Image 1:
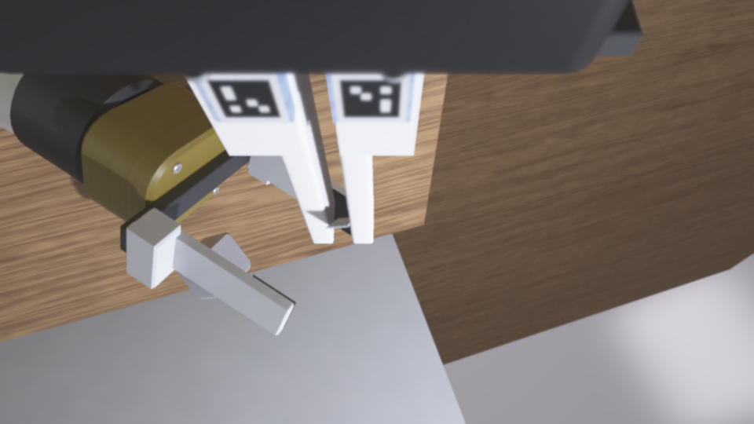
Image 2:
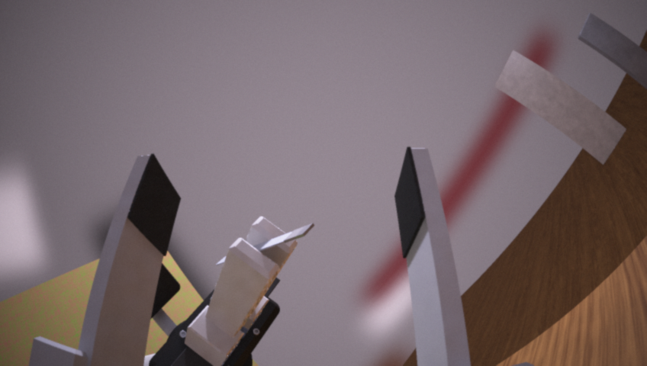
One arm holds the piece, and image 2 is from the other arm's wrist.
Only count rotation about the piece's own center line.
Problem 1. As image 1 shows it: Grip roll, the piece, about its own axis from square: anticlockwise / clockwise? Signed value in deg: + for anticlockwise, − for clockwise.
4
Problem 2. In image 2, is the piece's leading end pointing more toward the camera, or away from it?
Toward
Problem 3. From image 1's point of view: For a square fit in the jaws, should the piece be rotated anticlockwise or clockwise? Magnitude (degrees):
Clockwise, 4°
